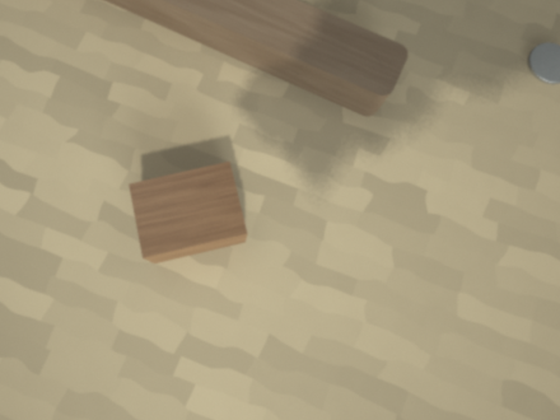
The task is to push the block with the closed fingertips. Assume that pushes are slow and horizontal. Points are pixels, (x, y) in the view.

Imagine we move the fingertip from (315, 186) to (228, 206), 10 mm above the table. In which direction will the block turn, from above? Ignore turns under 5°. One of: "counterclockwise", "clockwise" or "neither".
neither
